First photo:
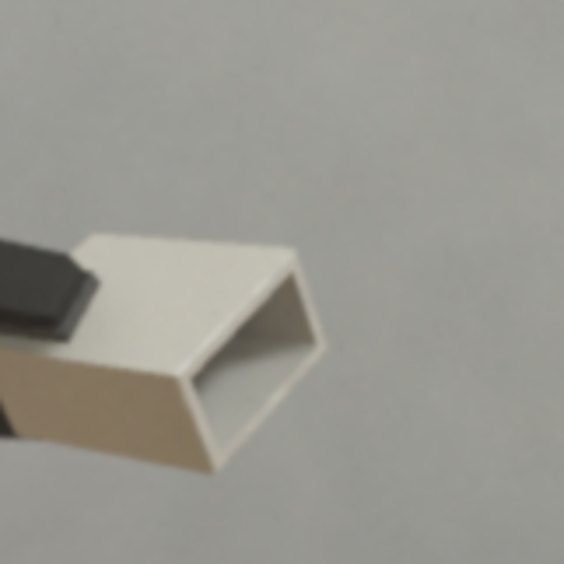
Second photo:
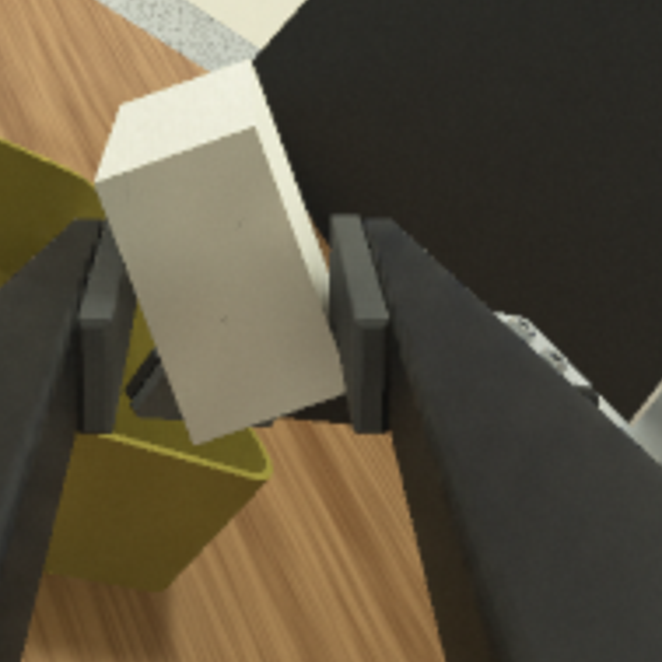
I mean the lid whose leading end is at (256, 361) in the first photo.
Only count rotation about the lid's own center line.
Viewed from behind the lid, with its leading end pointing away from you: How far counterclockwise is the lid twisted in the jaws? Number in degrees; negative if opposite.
+20

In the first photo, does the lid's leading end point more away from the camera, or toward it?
toward

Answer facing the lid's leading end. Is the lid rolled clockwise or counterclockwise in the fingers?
clockwise

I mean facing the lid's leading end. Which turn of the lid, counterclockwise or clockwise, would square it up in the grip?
counterclockwise

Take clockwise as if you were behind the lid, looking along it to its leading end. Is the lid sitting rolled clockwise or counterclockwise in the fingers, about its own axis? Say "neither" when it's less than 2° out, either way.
counterclockwise
